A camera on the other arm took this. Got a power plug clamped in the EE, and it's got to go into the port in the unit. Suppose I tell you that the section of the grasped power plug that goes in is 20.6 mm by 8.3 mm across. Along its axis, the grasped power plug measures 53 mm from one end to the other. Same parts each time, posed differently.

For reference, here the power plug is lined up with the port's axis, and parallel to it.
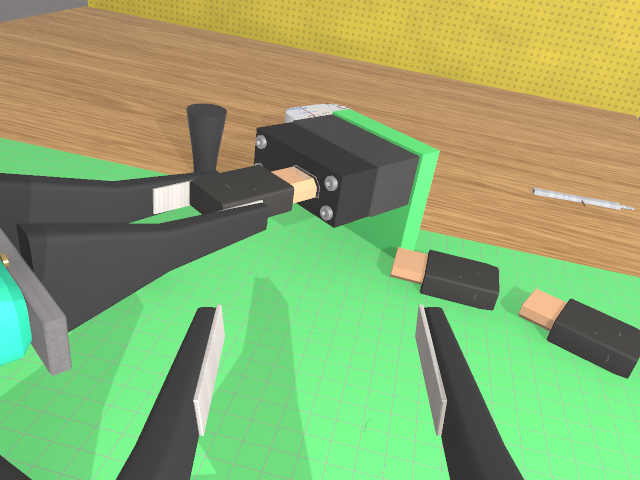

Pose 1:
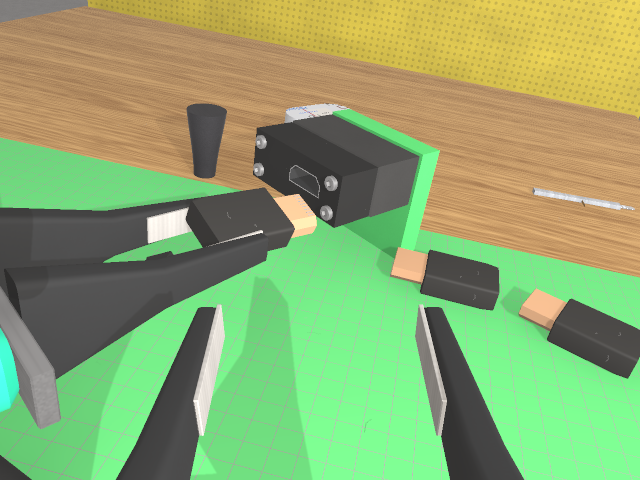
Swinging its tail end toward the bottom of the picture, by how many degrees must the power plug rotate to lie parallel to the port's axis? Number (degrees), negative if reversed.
4

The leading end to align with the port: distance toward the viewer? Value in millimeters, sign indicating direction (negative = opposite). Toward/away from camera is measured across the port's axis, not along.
-4.8

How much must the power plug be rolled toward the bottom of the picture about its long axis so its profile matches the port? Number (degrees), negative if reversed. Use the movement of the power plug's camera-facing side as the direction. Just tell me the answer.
-18

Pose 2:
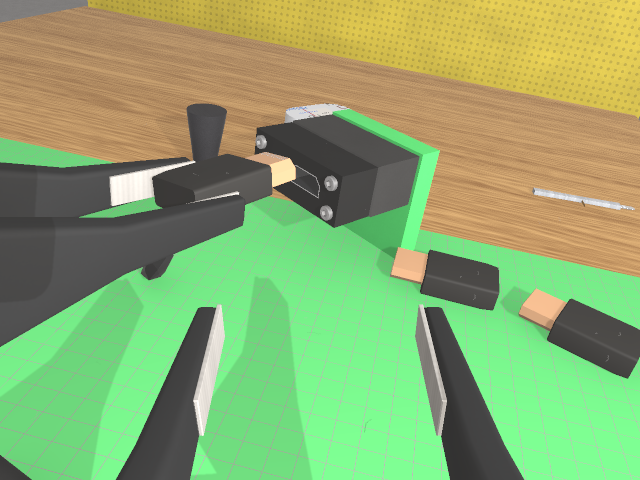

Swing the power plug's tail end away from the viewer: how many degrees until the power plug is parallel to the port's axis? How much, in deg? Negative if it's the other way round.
6

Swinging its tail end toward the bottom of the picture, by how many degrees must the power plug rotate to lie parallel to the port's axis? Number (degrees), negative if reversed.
-4

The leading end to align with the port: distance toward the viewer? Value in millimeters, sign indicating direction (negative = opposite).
-15.3

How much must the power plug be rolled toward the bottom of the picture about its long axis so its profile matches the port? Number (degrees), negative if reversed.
10
